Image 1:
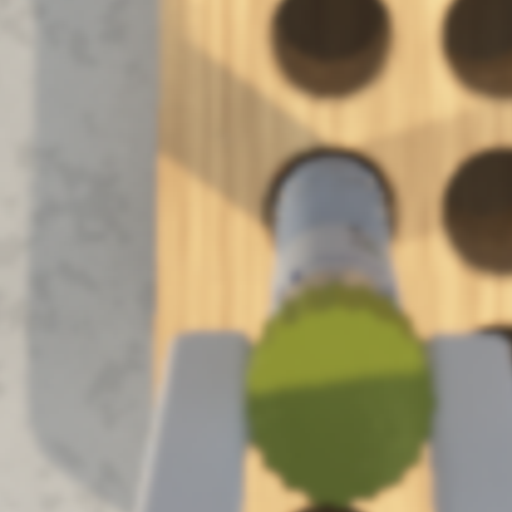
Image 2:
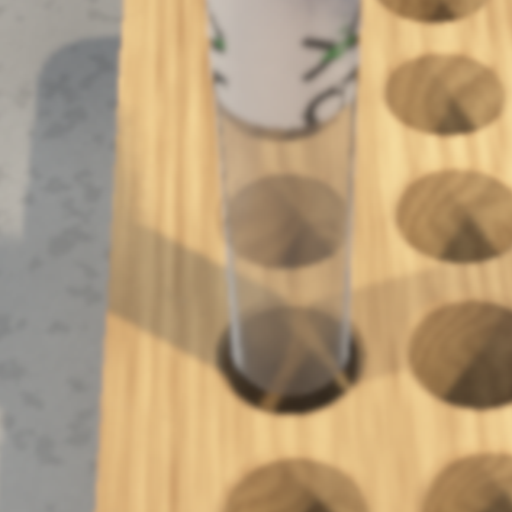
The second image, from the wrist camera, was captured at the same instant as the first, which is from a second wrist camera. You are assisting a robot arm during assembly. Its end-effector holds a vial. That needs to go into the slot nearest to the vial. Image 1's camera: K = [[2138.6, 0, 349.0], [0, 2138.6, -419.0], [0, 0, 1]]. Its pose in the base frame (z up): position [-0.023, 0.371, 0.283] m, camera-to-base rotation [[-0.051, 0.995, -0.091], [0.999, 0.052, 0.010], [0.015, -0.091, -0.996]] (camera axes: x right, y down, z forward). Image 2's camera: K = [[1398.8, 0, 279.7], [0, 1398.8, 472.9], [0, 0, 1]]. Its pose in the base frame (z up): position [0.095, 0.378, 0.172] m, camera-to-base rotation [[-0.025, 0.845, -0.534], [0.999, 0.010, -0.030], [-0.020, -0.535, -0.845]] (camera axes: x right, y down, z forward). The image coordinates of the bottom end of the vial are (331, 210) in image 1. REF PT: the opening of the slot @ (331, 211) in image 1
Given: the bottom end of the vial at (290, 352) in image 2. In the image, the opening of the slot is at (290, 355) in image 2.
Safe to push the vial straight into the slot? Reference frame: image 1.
Yes. It's lined up and straight, so push it straight in.
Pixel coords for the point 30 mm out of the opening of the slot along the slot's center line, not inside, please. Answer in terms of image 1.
(333, 284)
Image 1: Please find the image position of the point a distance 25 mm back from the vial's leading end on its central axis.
(333, 268)
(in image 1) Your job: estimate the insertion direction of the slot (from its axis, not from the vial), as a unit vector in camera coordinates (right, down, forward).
[-0.02, 0.09, 1.00]
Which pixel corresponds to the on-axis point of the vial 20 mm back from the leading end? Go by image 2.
(287, 197)
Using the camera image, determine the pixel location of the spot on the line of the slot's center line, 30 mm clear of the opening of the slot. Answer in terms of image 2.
(284, 103)
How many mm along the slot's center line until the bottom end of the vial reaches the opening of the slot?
0.2 mm
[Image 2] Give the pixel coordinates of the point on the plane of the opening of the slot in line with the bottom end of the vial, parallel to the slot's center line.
(290, 354)
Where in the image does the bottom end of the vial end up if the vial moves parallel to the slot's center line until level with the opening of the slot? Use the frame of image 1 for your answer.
(331, 209)
